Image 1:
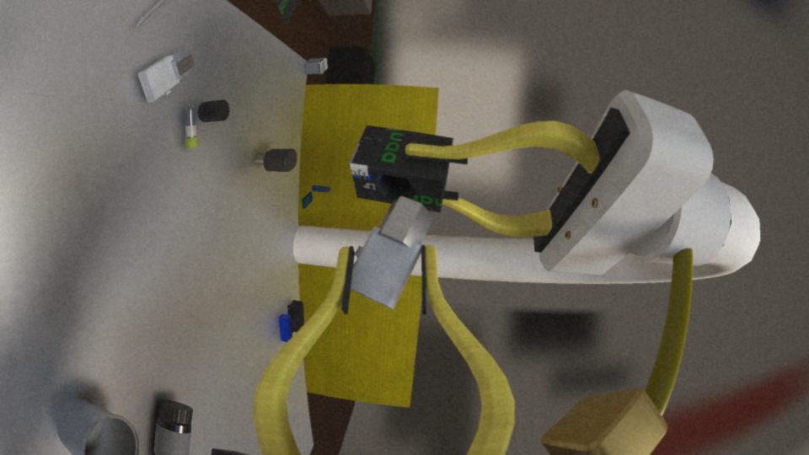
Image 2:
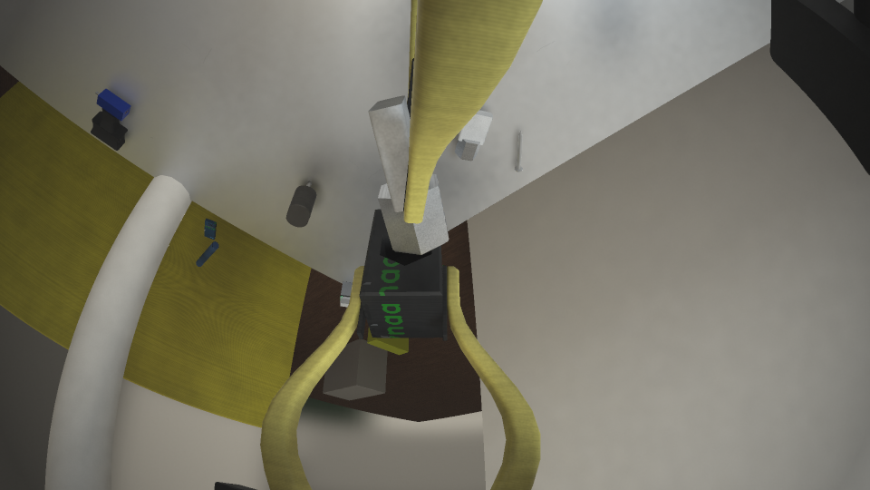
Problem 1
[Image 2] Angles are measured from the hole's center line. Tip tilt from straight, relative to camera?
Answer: 14.2° toward the camera.
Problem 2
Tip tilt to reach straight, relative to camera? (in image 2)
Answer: 14.2° away from the camera.
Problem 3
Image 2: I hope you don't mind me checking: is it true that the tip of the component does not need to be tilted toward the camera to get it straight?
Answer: Yes
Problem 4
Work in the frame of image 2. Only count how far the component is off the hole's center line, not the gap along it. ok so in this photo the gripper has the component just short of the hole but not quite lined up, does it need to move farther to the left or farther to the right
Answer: farther to the left
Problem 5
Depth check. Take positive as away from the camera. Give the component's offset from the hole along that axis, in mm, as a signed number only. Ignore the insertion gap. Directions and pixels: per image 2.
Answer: -13
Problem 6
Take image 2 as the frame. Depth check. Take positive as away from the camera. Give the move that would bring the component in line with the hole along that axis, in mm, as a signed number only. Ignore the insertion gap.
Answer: +13
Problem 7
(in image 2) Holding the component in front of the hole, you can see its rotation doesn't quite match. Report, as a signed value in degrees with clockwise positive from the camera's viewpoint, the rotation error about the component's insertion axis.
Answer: -3.5 degrees
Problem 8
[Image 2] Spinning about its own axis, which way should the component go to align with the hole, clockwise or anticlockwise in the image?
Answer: It should go clockwise.
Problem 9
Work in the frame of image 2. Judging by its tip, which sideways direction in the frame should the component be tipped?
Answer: Left
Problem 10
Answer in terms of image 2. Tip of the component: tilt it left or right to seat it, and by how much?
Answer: Left by 8.4°
